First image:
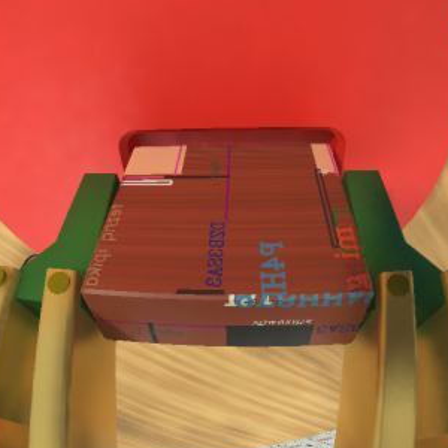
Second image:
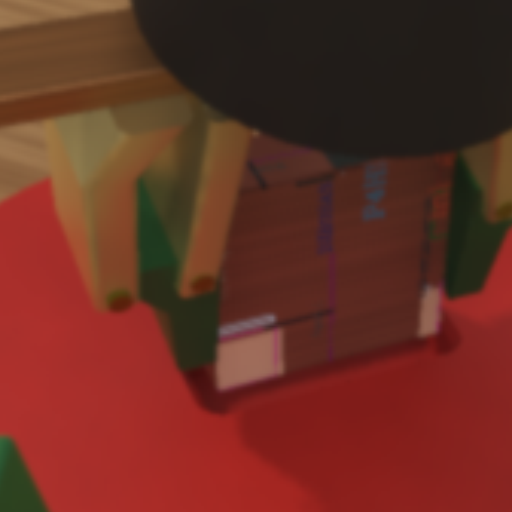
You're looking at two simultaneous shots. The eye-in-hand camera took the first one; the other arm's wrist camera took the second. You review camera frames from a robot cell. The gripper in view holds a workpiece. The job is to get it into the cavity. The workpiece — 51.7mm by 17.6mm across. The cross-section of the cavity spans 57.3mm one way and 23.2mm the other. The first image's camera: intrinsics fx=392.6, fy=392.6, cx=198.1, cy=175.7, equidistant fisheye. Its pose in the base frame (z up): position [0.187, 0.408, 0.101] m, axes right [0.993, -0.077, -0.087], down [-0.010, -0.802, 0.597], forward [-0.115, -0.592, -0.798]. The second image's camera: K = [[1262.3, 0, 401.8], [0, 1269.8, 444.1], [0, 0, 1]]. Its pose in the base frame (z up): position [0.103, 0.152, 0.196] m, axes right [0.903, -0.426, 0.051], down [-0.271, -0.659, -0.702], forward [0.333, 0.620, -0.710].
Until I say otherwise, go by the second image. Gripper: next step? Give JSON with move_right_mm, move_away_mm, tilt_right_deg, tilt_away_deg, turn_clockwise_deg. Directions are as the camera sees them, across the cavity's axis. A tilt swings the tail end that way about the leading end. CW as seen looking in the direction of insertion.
{"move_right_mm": 0.2, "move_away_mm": -0.7, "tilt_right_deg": 0, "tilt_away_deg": 0, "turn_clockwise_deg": 0}

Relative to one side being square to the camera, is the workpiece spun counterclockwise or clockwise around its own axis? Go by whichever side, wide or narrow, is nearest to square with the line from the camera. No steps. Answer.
counterclockwise
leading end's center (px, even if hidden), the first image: (232, 171)
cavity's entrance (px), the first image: (232, 171)
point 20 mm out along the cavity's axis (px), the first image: (230, 221)
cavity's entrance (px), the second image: (318, 343)
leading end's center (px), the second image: (317, 337)
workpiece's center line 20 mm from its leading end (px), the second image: (317, 263)
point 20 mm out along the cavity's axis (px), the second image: (318, 269)
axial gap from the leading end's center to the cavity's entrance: 1 mm
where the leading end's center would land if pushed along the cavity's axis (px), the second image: (317, 341)
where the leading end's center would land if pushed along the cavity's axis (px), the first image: (232, 168)
